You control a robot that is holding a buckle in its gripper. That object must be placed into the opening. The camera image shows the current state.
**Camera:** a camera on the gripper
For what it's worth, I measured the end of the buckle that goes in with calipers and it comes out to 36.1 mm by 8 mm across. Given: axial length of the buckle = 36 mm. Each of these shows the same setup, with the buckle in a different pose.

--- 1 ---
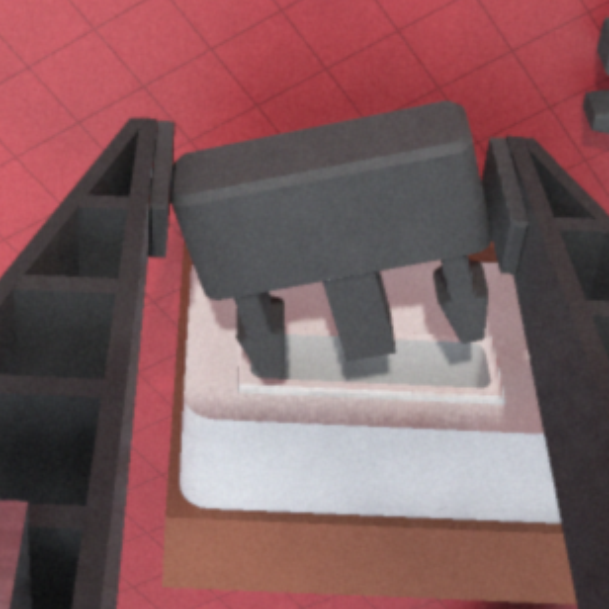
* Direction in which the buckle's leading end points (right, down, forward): [0.25, 0.83, 0.50]

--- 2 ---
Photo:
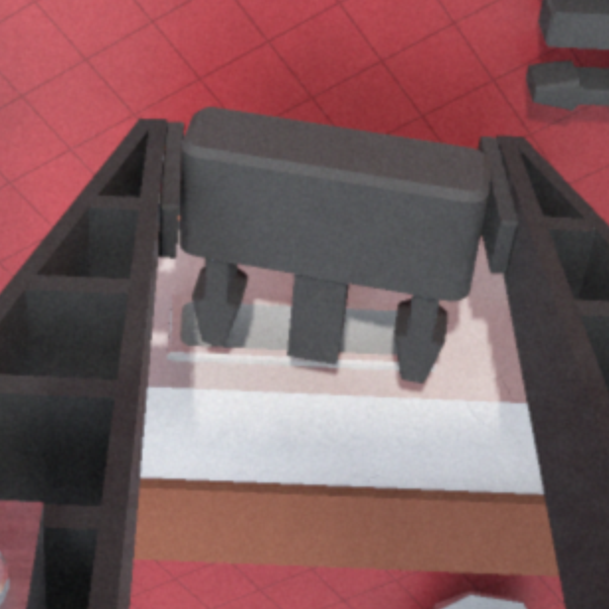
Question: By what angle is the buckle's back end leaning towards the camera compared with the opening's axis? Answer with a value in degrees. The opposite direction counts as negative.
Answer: +0.1
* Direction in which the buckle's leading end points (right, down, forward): [-0.05, 0.85, 0.52]

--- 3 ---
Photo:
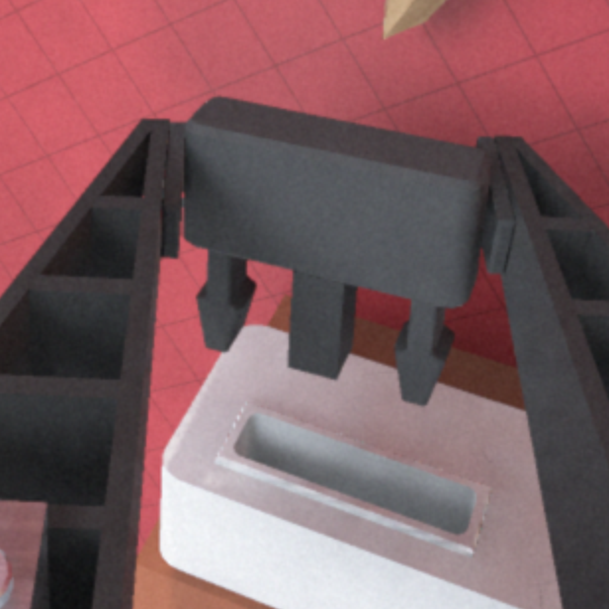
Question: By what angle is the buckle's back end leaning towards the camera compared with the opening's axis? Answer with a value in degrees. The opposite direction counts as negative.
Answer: -6.8
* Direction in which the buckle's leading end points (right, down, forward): [-0.03, 0.92, 0.38]

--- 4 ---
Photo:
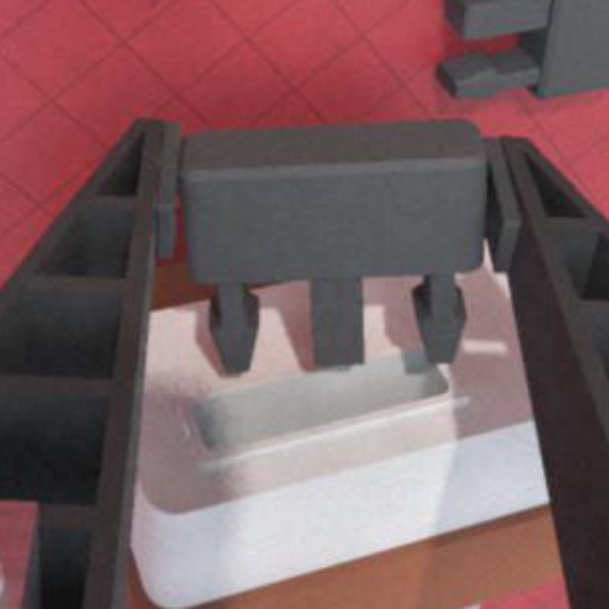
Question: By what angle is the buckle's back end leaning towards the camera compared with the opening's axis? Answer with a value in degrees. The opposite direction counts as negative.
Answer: -1.6
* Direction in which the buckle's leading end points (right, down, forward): [0.06, 0.88, 0.48]

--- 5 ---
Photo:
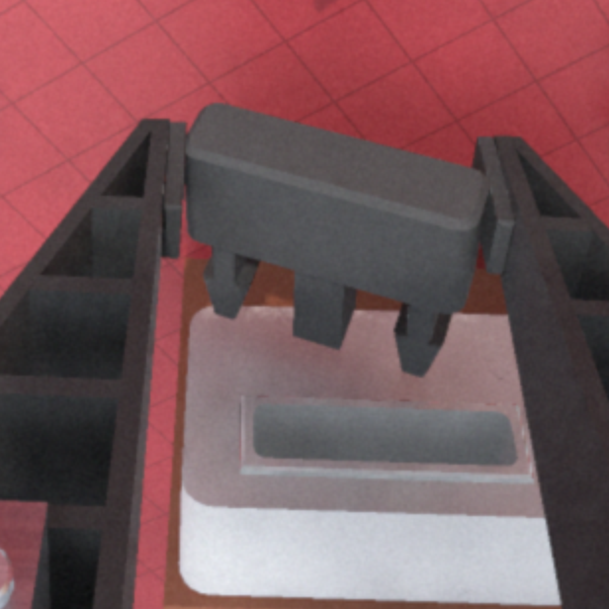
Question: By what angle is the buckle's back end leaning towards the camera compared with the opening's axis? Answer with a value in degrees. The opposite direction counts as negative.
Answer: +7.1
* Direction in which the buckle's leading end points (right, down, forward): [0.01, 0.77, 0.64]

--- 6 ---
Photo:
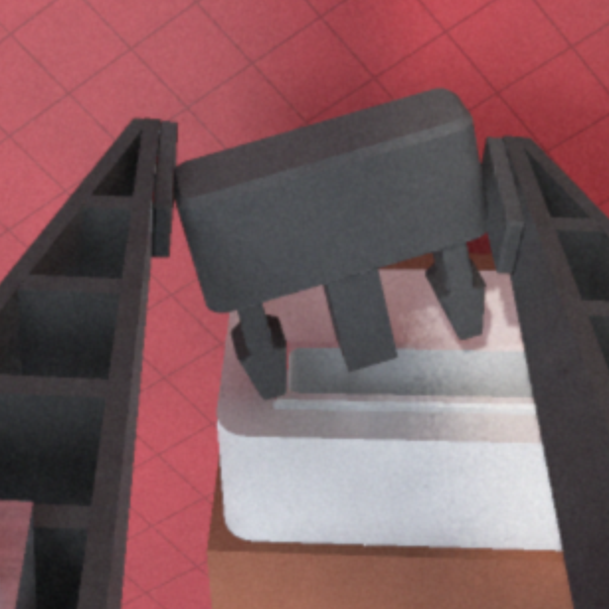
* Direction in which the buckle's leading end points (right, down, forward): [0.22, 0.88, 0.43]

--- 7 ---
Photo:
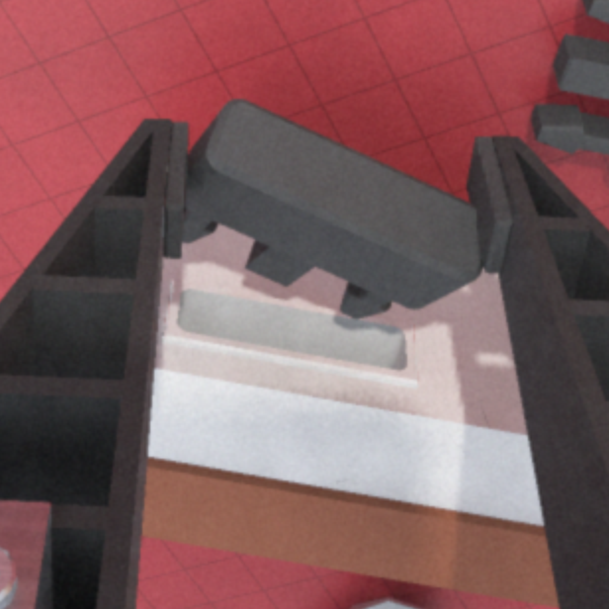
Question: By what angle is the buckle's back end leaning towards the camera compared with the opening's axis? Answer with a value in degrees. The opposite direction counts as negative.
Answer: +28.1
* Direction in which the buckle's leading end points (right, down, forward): [-0.28, 0.42, 0.86]

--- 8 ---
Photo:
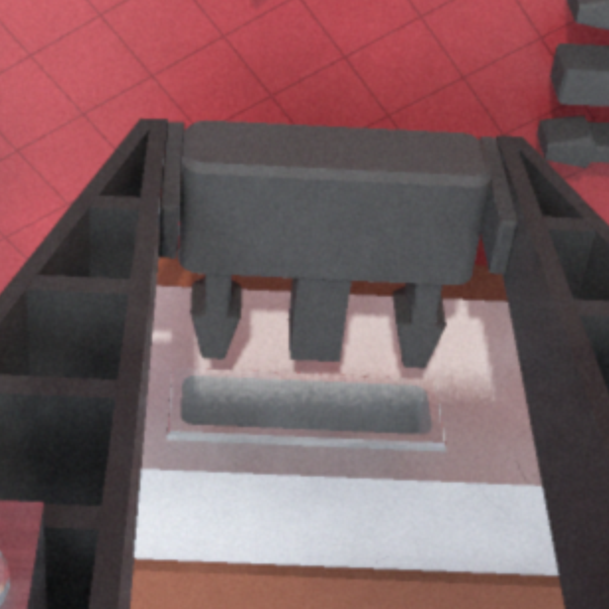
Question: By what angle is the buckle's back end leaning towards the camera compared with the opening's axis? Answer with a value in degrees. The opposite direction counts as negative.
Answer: 0.0
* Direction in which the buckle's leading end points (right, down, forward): [-0.06, 0.85, 0.52]
